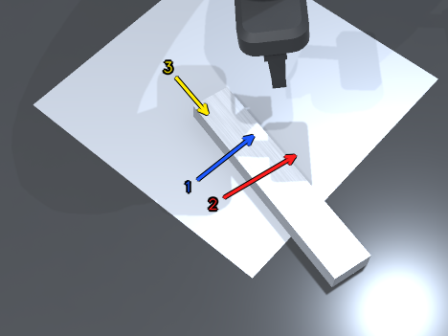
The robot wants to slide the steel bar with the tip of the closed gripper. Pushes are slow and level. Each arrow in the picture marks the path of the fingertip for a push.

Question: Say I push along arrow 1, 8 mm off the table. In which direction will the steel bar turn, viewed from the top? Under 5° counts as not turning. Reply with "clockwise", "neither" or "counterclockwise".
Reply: clockwise
